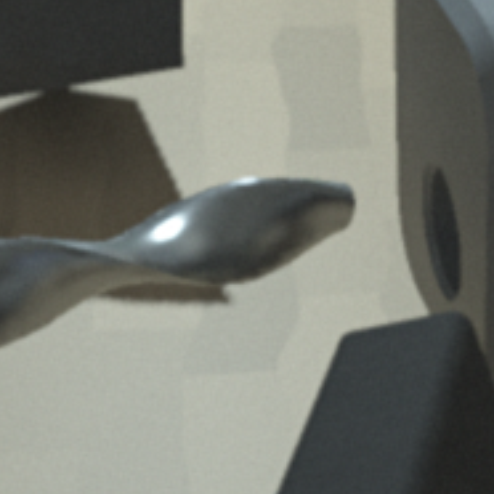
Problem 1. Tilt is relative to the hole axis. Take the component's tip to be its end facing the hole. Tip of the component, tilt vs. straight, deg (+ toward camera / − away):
-10°
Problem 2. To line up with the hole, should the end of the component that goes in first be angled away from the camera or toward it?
toward
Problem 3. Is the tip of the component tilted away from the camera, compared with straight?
Yes
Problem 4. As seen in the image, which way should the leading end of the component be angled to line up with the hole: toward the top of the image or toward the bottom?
bottom
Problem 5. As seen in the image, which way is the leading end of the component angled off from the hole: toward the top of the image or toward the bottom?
top
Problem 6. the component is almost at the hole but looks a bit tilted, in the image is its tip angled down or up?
its tip is angled up.
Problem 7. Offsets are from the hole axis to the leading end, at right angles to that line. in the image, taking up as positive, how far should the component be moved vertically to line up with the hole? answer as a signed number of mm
-3.4 mm
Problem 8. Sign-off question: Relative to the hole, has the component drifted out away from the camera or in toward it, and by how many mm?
Out away from the camera, 3.1 mm
